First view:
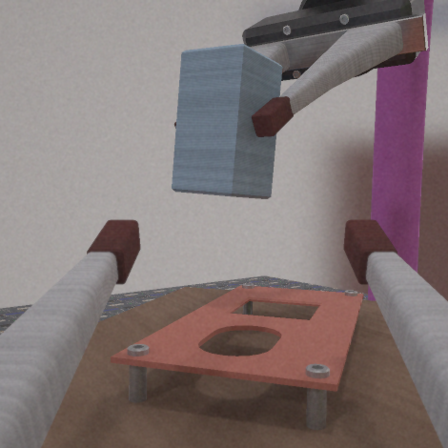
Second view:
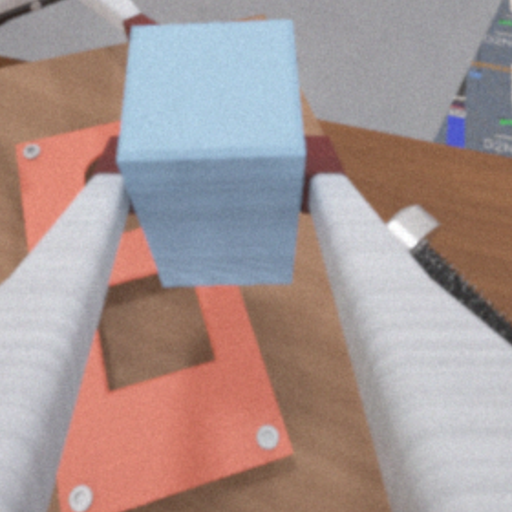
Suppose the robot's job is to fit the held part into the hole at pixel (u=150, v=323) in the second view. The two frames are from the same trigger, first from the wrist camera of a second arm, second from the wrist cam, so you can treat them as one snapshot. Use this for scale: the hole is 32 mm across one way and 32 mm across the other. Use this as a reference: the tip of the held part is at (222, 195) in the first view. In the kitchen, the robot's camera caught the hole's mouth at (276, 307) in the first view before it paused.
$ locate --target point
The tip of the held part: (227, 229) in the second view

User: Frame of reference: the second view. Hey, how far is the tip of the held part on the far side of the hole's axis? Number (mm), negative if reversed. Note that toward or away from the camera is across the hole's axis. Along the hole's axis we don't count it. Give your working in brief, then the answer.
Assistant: The second view: bottom at (227, 229), hole at (150, 323)
The first view: bottom at (222, 195), hole at (276, 307)
Let g be the gap along the axis, d the offset away from the second view's camera, and s the offset to the right in the second view
s ≈ 23.7 mm
In the second view it looks 15.9 mm out along the axis: 0.35 g + 0.92 d - 0.17 s = 15.9
In the first view it looks 45.6 mm out along the axis: 0.98 g - 0.2 d + 0.08 s = 45.6
Solving: g = 45.5 mm, d = 4.4 mm
Final answer: 4.4

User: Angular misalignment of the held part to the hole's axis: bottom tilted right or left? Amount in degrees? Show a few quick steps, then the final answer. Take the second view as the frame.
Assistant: Bottom at (227, 229)
50 mm back along its center line: (213, 106)
If it were straight, that would be at (229, 100)
The difference has a component of 17.2 px left
At about 5.48 px/mm, that's 17.2 / 5.48 = 3.1 mm
Its top leans asin(3.1 / 50) = 4° that way, so its bottom points right
Final answer: right, 4°

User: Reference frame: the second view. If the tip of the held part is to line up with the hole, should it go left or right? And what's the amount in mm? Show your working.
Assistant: Bottom at (227, 229), hole at (150, 323)
Gap along the axis ≈ 45.7 mm
Pushed straight in, it lands at (225, 298)
Its miss has a component of 77.3 px right
Scale that way ≈ 3.27 px/mm
Offset = 77.3 / 3.27 = 23.6 mm
Final answer: left, 23.6 mm

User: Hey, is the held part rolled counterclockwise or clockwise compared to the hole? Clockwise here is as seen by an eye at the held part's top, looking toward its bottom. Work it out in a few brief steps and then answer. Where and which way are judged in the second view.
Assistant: Across its bottom, its midline runs from (171, 231) to (282, 227)
Matched to the hole, that would run from (173, 245) to (279, 213)
So it's rolled about 16° clockwise
Final answer: clockwise

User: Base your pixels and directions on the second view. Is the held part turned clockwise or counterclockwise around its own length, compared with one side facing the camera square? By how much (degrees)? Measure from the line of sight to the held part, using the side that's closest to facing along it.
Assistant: clockwise, 5°

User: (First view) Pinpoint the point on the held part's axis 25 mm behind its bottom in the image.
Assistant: (227, 135)

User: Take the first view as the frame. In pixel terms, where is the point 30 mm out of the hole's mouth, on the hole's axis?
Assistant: (277, 235)

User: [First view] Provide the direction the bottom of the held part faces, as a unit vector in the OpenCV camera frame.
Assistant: [-0.08, 0.99, 0.07]

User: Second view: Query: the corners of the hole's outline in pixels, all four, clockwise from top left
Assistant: (89, 289), (188, 262), (216, 359), (108, 391)

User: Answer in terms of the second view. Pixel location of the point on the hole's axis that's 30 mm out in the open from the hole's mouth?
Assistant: (140, 283)

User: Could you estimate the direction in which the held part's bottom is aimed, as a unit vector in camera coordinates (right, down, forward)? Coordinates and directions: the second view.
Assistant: [0.06, 0.56, 0.83]

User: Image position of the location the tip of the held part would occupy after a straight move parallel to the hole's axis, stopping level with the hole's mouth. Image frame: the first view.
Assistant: (220, 303)

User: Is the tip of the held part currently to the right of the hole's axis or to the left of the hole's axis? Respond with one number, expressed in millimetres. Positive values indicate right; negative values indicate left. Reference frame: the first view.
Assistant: -23.4
